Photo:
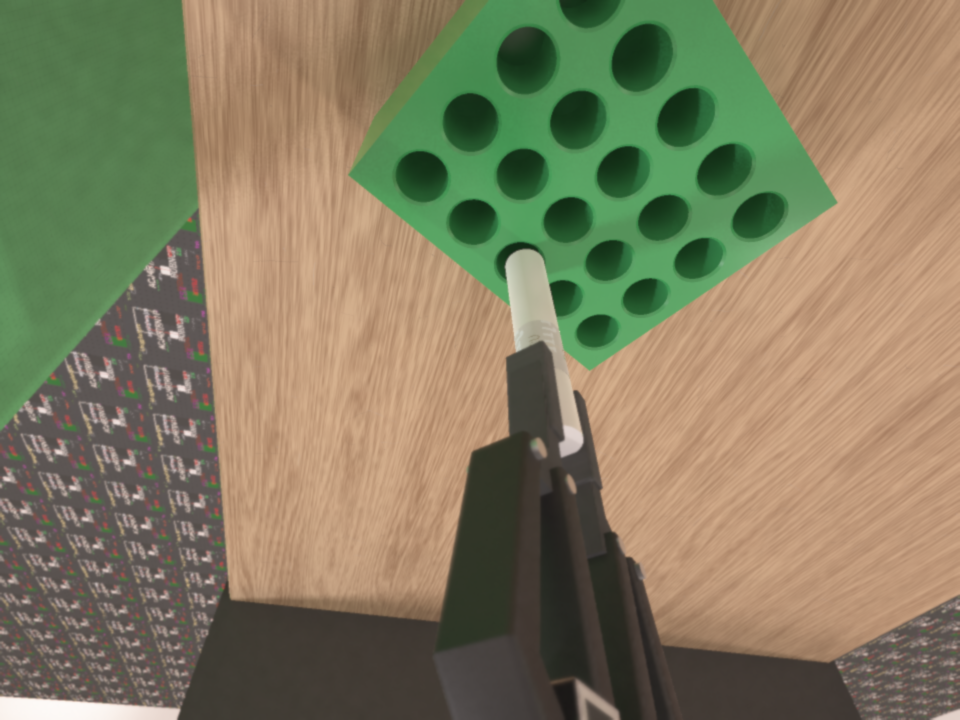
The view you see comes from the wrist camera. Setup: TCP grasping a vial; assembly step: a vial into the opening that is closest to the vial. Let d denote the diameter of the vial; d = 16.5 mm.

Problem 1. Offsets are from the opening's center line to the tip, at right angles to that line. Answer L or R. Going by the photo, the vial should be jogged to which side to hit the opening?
L
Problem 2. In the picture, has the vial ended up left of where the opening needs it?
No
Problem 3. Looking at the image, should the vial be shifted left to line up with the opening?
Yes
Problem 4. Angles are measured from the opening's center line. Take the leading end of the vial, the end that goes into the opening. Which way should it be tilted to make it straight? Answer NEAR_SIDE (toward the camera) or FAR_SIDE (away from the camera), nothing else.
FAR_SIDE
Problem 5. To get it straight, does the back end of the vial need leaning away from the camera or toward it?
Toward the camera
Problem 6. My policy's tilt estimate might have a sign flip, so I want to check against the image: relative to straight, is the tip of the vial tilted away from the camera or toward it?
The tip is tilted toward the camera.
